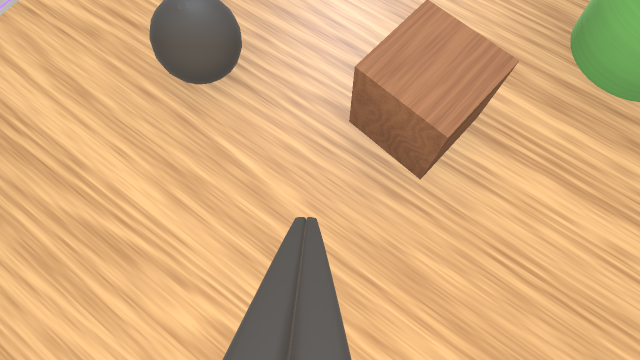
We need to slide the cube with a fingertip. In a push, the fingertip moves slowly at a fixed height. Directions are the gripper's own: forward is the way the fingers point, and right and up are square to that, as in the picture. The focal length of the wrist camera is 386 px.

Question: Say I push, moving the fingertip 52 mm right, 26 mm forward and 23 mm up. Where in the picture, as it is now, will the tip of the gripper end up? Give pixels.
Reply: (432, 144)

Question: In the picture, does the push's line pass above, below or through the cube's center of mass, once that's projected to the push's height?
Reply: Below it

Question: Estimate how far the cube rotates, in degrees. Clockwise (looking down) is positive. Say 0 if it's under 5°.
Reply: -19
